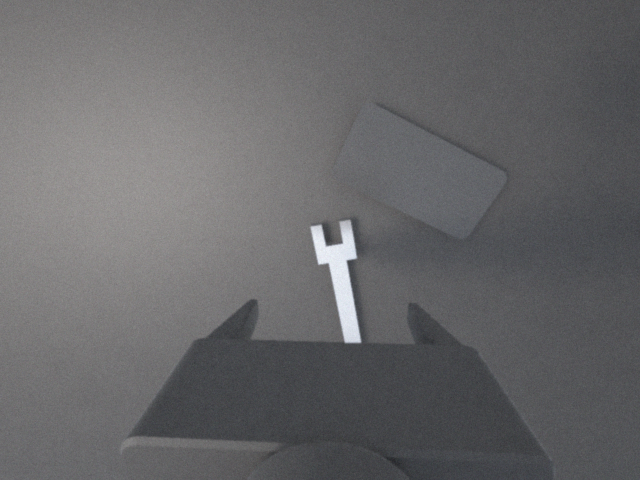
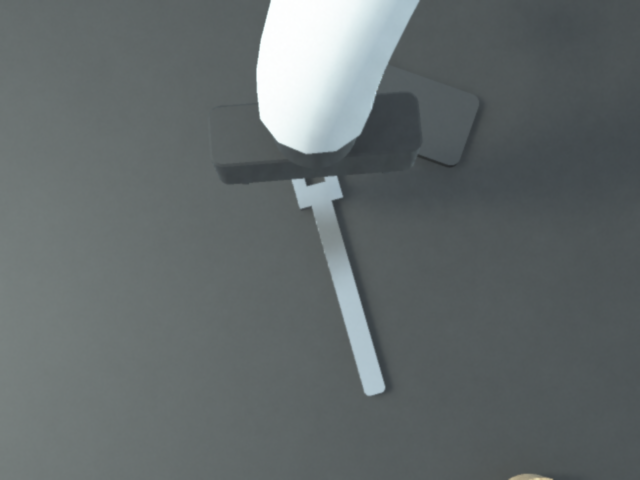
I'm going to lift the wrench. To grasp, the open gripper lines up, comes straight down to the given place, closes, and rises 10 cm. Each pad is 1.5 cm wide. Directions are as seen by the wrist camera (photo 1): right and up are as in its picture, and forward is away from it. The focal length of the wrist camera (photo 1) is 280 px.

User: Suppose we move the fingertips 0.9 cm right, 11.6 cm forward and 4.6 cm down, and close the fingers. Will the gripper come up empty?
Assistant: No.
